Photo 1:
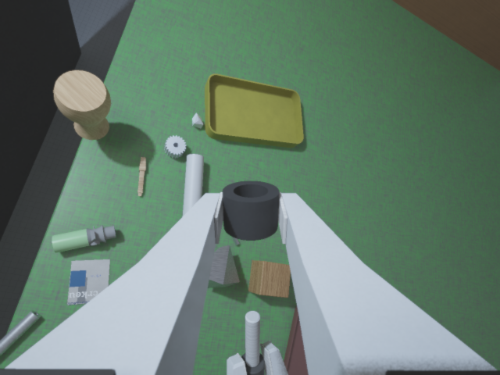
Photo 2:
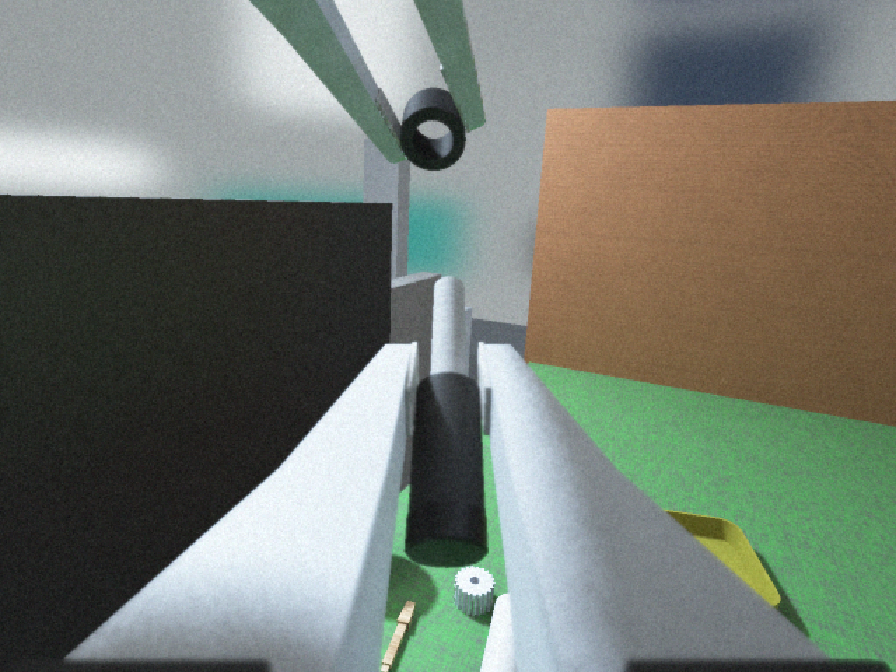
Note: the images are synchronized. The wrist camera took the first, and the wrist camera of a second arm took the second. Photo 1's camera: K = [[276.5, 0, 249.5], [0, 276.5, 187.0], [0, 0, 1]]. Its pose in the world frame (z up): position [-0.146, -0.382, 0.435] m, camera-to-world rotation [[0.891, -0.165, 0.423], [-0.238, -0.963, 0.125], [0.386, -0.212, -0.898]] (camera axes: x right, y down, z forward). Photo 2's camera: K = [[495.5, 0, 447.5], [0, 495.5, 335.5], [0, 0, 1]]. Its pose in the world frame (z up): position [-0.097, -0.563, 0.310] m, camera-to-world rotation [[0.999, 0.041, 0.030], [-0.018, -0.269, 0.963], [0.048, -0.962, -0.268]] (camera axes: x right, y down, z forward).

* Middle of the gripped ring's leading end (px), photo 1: [250, 226]
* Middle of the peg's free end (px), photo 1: [252, 315]
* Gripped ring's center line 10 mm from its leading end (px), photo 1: [250, 204]
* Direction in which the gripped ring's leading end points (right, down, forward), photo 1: [0.00, 0.93, 0.37]
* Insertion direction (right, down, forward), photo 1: [0.00, 0.93, 0.37]
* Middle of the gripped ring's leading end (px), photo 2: [432, 140]
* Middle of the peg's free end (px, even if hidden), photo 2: [449, 286]
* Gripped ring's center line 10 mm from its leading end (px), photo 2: [433, 127]
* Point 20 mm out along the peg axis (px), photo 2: [450, 241]
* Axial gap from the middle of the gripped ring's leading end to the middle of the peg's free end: 61.8 mm
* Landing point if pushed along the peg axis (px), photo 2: [425, 254]
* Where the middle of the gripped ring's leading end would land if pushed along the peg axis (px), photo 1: [250, 335]
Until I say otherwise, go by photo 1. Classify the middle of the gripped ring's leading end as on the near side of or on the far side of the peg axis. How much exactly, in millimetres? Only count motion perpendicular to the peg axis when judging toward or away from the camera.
Near side, 12.3 mm
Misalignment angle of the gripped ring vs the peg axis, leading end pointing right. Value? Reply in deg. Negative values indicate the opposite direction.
0.0
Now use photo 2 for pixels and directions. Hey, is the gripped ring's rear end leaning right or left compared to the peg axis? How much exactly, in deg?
Left, 0.1°
